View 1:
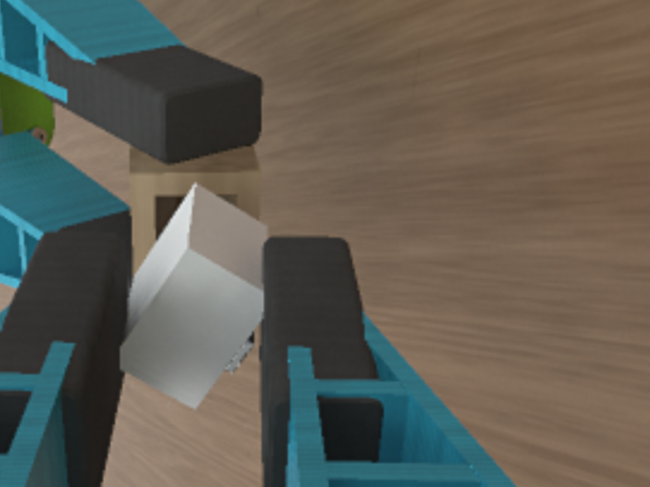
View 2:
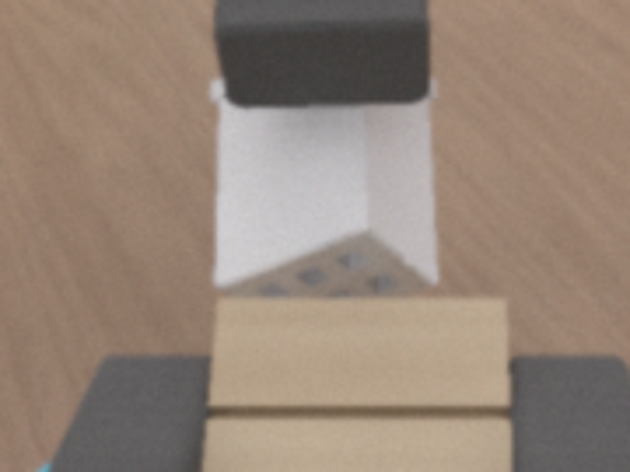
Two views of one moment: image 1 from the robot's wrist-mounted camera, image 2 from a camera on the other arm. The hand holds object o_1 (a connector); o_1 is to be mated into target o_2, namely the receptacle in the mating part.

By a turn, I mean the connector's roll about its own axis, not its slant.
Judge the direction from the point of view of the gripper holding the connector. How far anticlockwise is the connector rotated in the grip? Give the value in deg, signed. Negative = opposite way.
-32
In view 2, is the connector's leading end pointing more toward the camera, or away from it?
Toward
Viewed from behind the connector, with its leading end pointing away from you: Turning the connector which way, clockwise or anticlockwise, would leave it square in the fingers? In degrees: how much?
32° anticlockwise
